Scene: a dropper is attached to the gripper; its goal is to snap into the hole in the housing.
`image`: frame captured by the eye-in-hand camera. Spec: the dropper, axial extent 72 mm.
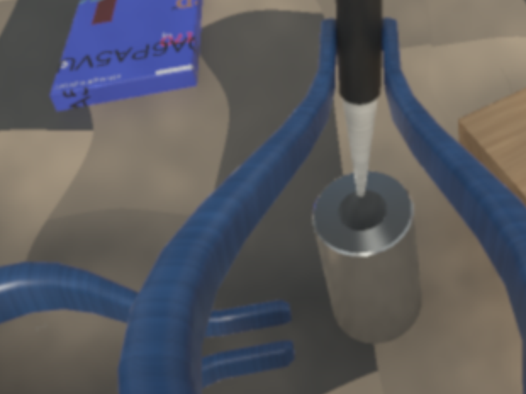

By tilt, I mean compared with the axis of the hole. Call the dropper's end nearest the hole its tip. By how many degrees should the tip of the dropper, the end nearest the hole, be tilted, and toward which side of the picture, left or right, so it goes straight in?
6° to the right
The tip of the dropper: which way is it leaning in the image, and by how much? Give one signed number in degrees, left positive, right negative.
6°
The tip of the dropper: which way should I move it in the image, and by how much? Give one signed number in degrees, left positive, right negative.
-6°
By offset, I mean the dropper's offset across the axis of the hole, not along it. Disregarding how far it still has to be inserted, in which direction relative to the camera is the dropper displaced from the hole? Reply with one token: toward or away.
away
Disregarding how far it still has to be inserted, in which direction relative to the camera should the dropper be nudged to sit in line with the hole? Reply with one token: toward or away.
toward
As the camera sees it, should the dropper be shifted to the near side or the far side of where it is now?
the near side
